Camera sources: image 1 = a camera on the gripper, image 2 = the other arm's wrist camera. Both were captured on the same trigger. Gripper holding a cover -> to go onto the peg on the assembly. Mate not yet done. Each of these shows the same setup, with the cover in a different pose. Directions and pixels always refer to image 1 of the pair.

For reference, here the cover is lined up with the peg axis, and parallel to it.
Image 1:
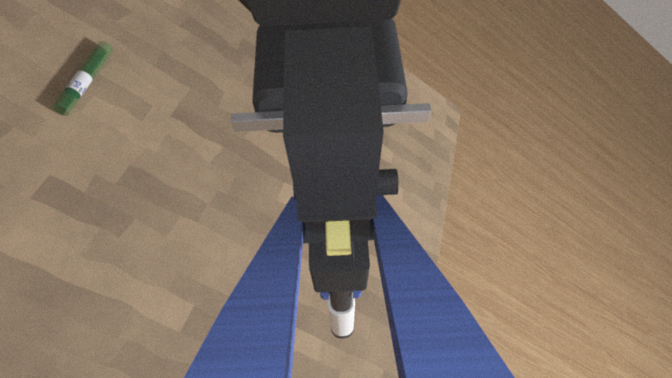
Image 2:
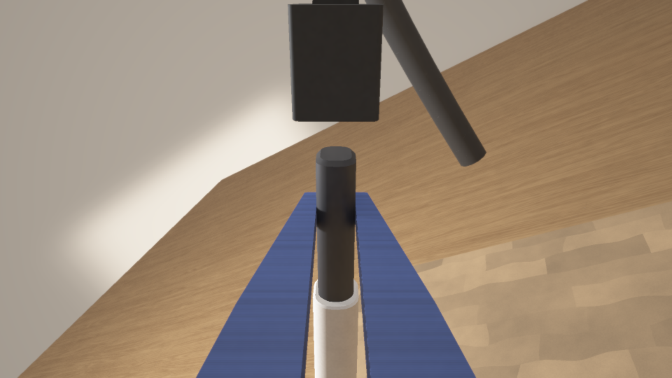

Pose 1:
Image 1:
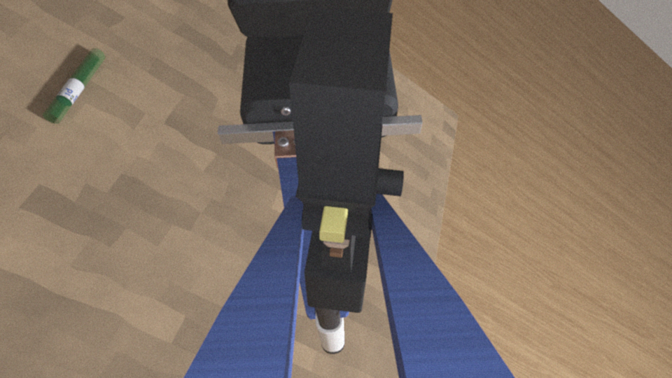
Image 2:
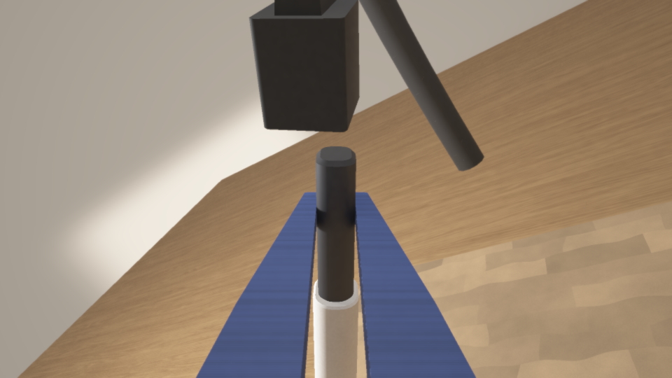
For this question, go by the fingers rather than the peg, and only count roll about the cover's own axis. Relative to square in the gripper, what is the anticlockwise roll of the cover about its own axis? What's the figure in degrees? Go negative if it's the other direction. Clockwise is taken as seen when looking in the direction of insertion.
-10

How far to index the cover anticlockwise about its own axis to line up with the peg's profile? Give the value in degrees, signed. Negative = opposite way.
10

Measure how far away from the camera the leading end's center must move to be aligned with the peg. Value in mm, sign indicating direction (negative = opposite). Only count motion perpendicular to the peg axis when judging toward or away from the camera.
0.0

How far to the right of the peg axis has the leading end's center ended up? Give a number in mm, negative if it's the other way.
5.2
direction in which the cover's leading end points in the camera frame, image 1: [-0.01, 0.61, 0.79]

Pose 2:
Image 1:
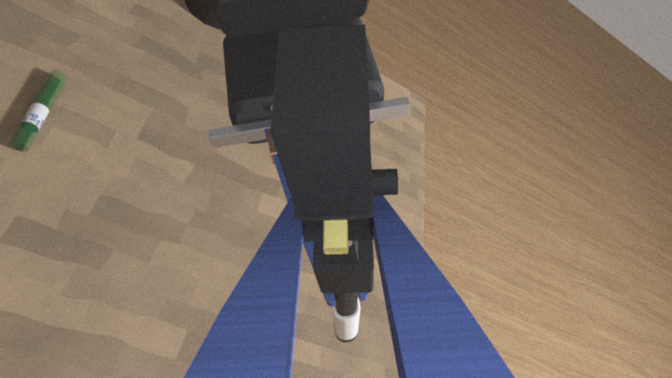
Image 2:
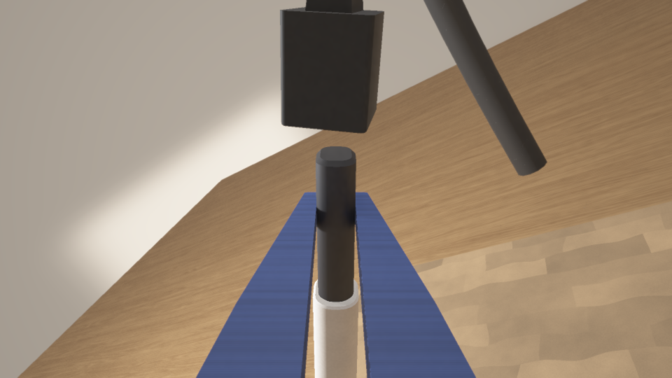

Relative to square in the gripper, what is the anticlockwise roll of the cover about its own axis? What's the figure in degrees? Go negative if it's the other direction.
-2

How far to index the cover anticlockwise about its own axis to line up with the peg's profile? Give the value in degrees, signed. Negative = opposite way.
10

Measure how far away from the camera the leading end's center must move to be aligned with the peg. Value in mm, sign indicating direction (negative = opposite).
-1.8

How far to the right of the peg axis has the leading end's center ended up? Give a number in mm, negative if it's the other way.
0.6
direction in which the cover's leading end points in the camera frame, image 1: [0.07, 0.49, 0.87]
